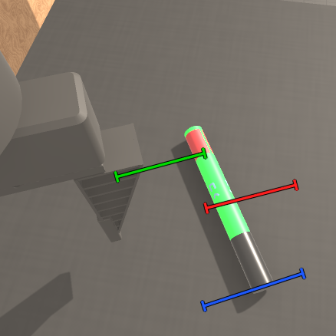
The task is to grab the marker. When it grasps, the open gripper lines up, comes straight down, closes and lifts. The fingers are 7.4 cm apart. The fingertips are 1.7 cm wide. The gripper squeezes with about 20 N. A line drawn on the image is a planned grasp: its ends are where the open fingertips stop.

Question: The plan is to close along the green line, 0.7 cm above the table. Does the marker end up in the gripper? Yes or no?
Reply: No
